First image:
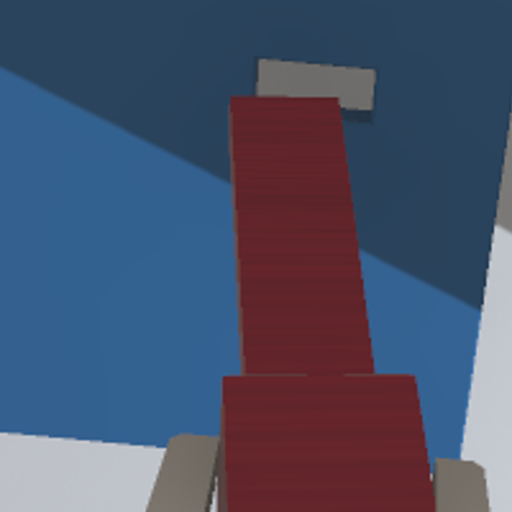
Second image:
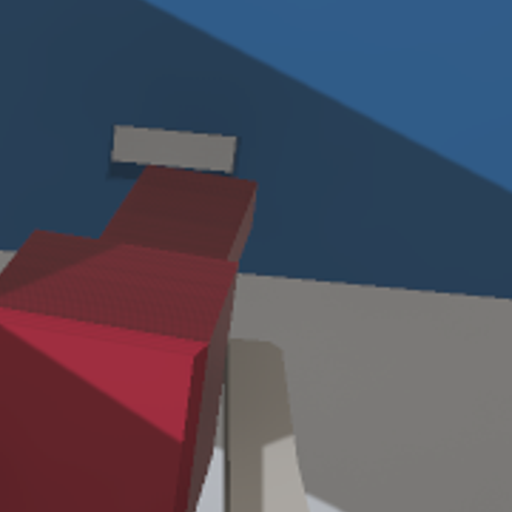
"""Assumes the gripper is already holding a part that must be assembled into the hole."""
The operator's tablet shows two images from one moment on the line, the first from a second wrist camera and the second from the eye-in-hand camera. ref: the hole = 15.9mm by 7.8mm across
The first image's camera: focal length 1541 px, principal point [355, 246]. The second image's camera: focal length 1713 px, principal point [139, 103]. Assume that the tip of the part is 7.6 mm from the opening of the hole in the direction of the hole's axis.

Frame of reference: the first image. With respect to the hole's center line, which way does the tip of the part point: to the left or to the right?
left

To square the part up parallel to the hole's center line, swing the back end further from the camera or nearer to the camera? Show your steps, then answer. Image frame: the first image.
Tip at [283, 111]
50 mm back along its center line: [310, 409]
If it were straight, that would be at [242, 309]
The difference has a component of 98.6 px further from the camera
At about 8.07 px/mm, that's 98.6 / 8.07 = 12.2 mm
Its back end leans asin(12.2 / 50) = 14° that way, so its tip points nearer to the camera
Answer: nearer
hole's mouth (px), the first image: [314, 92]
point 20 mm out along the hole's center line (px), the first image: [303, 156]
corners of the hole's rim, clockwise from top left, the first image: [256, 59], [375, 71], [370, 124], [253, 113]
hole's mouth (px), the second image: [173, 159]
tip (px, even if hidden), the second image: [200, 193]
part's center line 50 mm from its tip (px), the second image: [131, 329]
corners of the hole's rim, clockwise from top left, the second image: [114, 127], [238, 139], [231, 190], [110, 178]
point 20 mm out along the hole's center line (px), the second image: [169, 244]
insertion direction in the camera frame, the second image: [0.04, -0.48, 0.88]
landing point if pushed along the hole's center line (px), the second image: [201, 163]
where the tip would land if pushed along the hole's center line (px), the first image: [287, 88]
